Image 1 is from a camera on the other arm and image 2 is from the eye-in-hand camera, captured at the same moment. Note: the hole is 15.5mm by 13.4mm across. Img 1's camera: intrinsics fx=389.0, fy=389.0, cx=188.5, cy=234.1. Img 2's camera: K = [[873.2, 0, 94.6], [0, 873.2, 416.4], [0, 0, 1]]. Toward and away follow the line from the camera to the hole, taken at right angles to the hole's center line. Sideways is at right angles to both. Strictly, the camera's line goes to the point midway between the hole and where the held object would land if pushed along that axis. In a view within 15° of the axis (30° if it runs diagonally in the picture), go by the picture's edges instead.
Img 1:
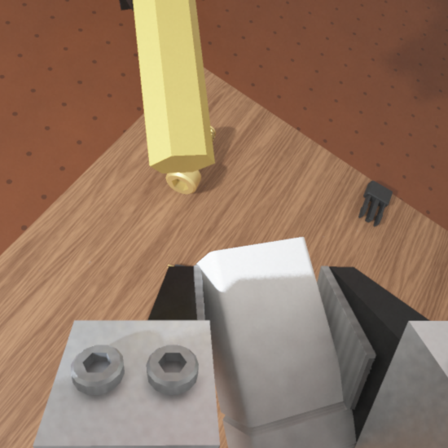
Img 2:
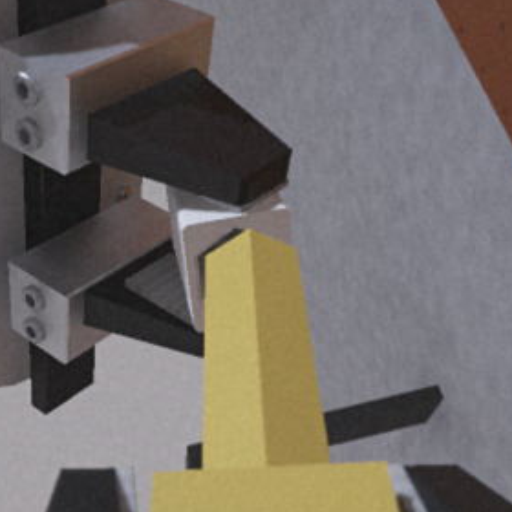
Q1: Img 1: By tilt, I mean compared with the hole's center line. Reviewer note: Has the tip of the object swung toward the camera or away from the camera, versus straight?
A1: The tip has swung 6° away from the camera.
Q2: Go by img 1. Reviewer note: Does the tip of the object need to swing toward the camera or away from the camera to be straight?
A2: The tip needs to swing 6° toward the camera.
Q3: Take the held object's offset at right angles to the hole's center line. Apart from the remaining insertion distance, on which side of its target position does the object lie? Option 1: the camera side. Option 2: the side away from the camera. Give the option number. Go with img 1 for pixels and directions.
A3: 1
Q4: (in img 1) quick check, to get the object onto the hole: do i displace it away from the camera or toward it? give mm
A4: away from the camera, 4.0 mm
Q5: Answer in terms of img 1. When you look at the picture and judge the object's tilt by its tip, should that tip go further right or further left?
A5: The tip should go further right.
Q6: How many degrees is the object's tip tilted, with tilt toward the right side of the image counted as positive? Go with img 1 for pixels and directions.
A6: -6°
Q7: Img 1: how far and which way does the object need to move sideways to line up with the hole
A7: 8.3 mm right
